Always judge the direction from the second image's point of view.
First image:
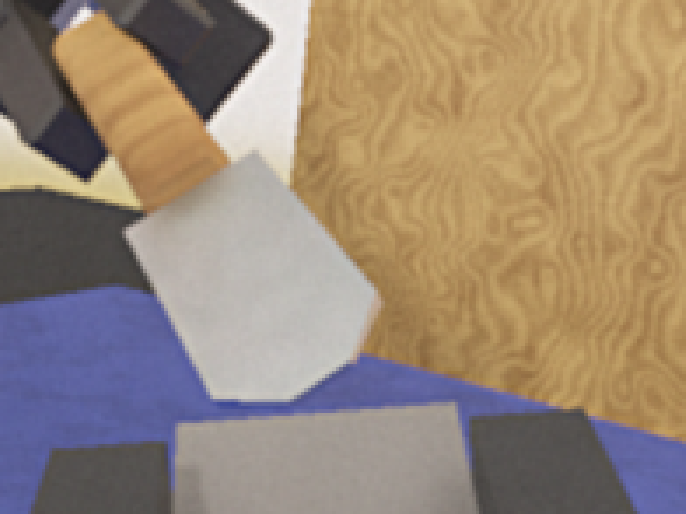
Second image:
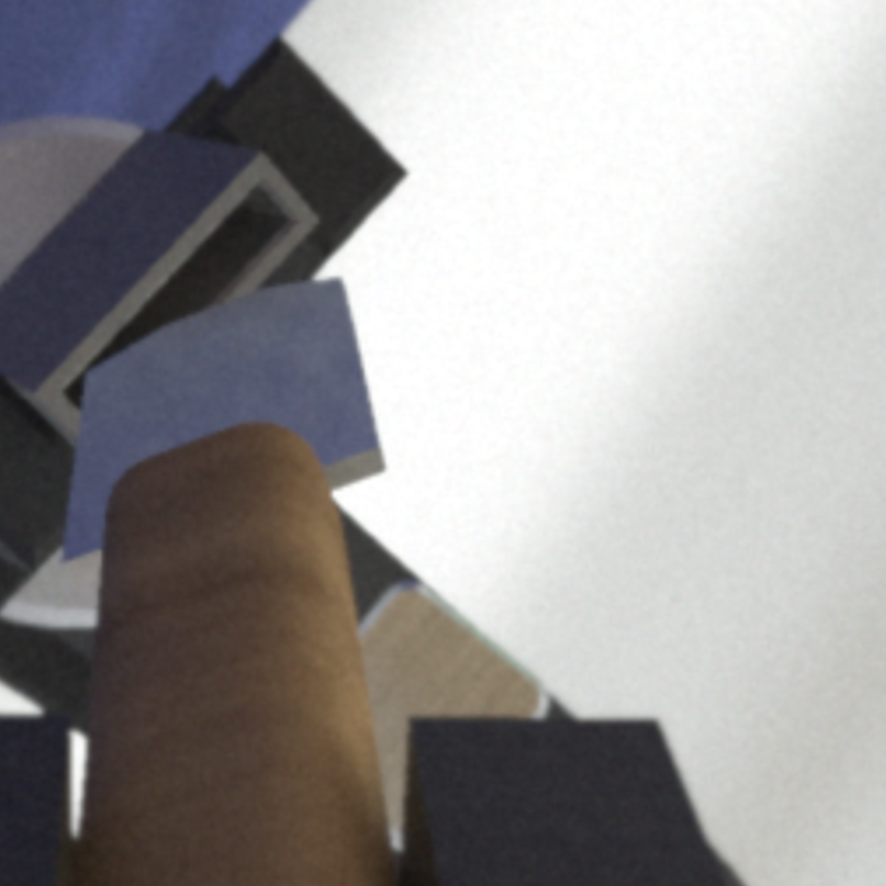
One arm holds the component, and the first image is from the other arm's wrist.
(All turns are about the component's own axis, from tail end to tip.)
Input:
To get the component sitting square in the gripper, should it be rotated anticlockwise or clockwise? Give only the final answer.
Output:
Clockwise
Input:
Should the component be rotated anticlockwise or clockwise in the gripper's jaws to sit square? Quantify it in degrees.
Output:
Clockwise, 21.6 degrees
